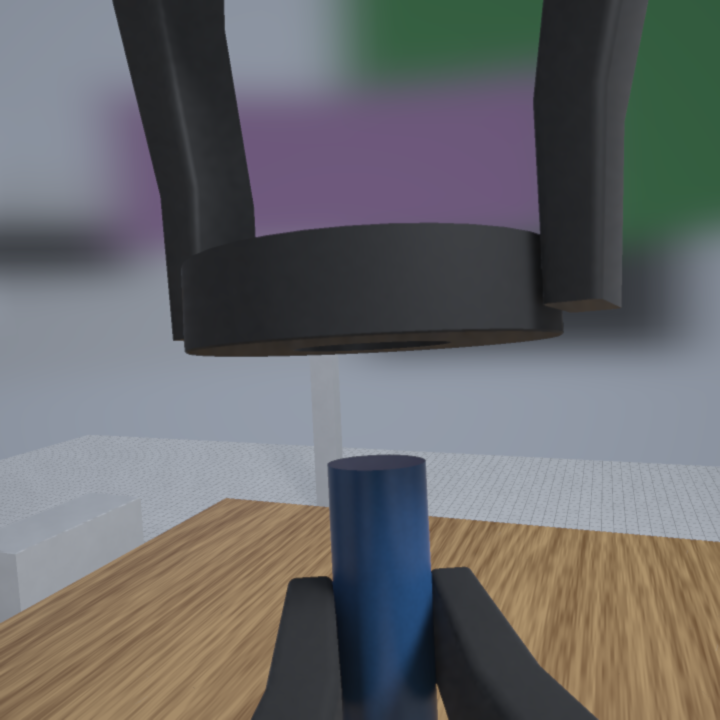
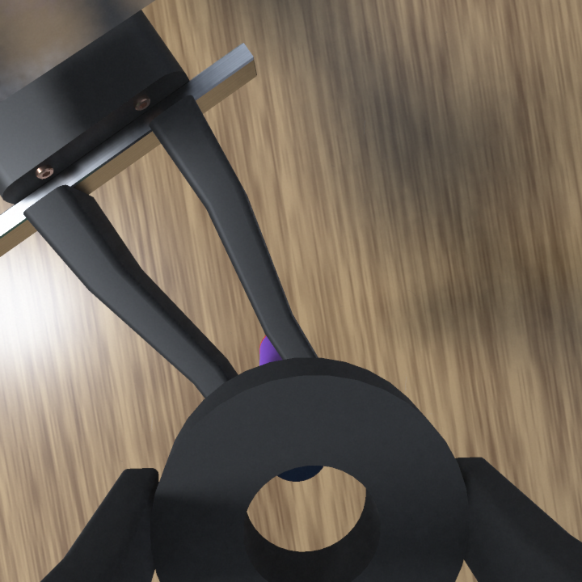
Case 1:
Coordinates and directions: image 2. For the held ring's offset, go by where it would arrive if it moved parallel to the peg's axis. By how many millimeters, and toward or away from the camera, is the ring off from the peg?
1.7 mm away from the camera.
